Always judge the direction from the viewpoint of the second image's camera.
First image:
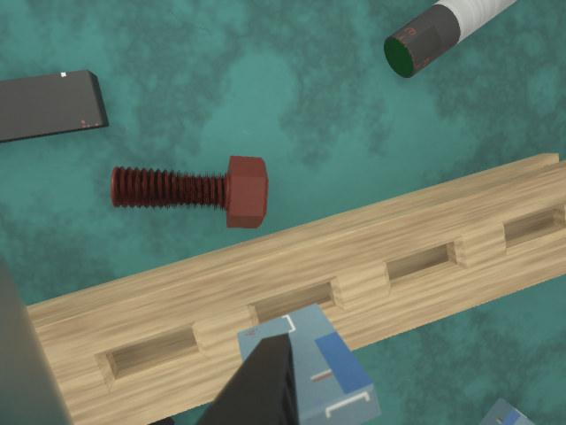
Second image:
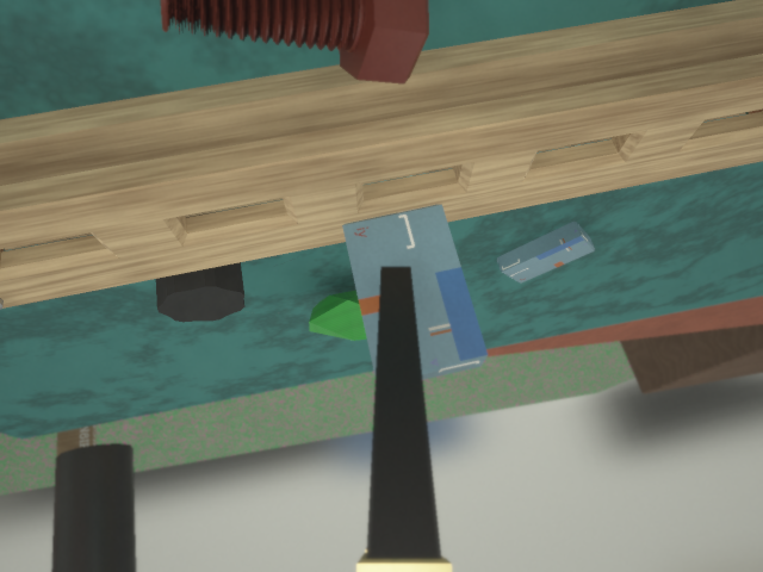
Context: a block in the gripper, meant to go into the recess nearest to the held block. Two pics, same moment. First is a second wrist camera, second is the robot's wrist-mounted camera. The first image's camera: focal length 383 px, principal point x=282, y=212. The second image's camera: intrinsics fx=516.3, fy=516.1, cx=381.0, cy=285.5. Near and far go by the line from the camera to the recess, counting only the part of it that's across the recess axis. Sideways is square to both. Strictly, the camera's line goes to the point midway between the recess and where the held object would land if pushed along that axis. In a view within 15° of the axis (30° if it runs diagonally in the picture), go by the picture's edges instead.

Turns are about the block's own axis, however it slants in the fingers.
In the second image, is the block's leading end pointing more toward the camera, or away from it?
away
